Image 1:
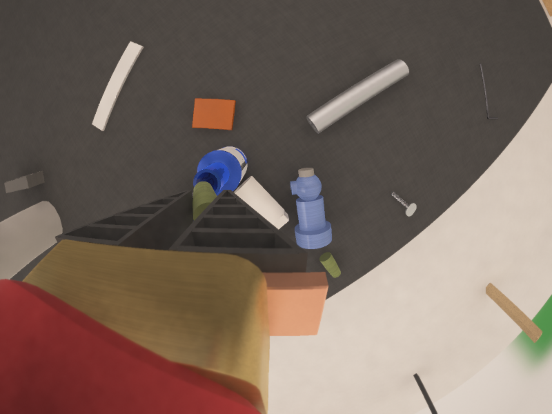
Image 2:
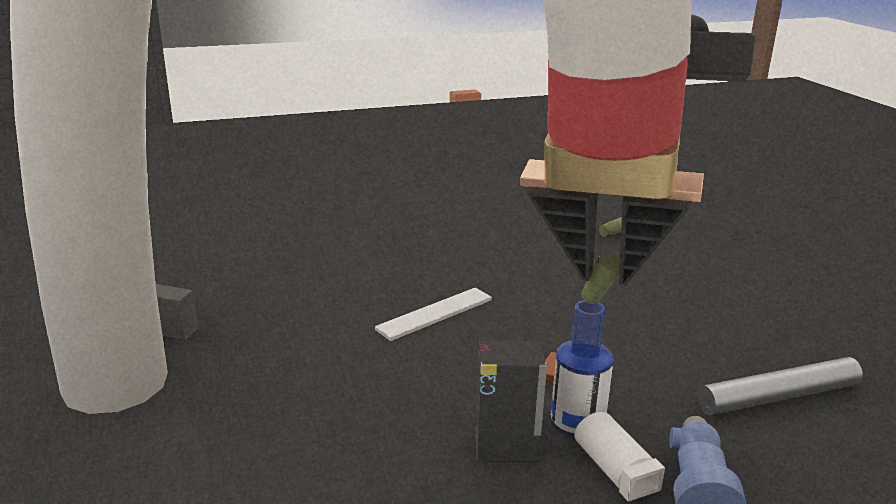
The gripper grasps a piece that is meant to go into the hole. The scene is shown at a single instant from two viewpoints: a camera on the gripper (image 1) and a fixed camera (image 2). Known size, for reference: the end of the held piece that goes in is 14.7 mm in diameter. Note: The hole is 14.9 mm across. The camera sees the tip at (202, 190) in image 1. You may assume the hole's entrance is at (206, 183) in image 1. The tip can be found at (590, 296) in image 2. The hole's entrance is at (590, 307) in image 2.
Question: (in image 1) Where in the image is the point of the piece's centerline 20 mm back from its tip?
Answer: (206, 205)

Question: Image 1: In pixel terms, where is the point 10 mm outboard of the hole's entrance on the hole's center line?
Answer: (202, 187)

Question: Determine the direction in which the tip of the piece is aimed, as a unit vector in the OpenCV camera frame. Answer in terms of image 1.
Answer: [-0.37, -0.47, 0.80]

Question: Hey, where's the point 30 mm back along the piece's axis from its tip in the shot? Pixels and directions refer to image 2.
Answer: (609, 263)

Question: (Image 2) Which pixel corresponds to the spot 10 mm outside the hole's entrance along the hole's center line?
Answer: (591, 293)

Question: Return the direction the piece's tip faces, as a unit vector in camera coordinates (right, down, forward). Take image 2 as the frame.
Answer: [-0.28, 0.70, 0.66]

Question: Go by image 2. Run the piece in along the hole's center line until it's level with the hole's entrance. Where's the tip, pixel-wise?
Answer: (589, 308)

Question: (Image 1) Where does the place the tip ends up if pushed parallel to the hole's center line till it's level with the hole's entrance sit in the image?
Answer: (206, 187)

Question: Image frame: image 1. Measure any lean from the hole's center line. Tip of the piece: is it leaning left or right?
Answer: Left.

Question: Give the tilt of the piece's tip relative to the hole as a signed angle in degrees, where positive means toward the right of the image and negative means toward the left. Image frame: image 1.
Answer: -19.6°

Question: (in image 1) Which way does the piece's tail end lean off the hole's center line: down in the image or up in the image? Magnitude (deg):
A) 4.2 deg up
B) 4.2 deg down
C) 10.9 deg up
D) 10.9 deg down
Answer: D

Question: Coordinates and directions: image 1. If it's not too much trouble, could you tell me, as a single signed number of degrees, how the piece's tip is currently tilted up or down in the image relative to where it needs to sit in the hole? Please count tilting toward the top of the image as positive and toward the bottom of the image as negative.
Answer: +10.9°

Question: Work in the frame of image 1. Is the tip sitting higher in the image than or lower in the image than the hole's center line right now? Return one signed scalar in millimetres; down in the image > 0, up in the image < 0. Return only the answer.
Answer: 2.3

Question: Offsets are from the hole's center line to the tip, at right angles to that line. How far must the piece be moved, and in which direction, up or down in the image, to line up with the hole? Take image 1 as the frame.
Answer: 2.3 mm up

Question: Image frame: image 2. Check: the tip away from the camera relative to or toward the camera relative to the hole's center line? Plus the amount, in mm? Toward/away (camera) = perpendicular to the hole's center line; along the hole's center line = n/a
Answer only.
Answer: Toward, 2.3 mm

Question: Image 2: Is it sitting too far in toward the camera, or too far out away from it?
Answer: Too far in toward the camera
